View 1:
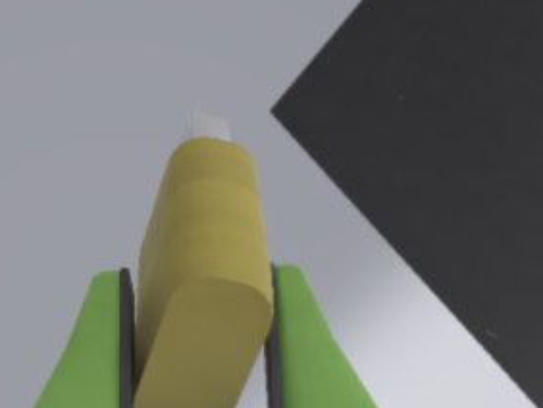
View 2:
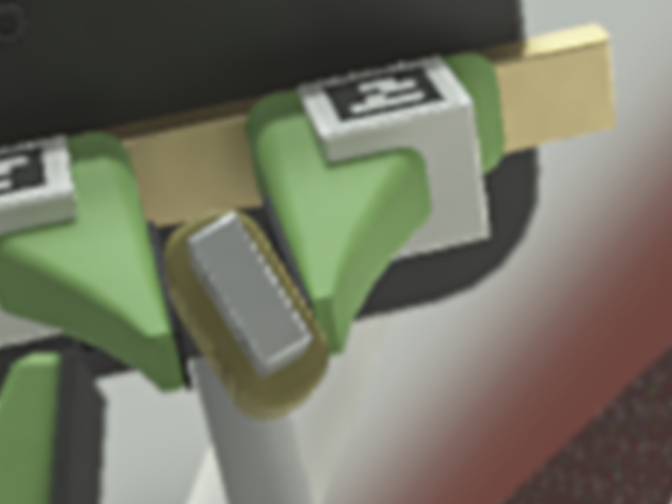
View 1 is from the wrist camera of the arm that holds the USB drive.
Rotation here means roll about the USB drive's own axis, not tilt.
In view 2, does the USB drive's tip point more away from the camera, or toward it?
toward
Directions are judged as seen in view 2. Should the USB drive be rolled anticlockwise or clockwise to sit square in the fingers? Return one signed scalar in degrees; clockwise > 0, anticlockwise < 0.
18
